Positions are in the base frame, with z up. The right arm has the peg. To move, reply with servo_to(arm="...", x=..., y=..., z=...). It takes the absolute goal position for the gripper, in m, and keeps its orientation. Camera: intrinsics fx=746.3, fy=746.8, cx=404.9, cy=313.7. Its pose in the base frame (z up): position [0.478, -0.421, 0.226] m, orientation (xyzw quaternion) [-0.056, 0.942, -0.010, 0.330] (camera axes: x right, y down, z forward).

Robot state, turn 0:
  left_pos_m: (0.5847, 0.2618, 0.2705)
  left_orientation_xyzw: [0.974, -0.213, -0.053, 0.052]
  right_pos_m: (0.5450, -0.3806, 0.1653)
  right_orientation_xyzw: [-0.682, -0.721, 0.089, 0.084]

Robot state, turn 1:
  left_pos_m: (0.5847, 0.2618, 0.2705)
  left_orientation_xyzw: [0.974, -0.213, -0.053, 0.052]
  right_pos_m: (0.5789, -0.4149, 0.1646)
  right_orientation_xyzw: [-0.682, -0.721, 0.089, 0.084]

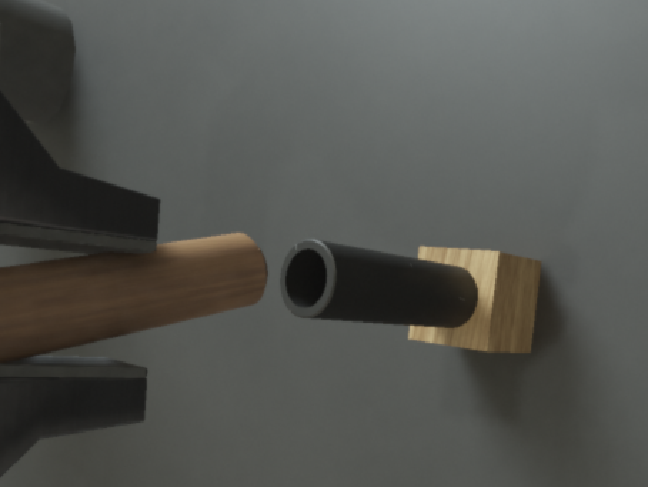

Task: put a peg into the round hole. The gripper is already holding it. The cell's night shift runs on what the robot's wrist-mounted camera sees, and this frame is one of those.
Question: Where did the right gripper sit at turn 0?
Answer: (0.5450, -0.3806, 0.1653)

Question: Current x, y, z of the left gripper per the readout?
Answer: (0.5847, 0.2618, 0.2705)
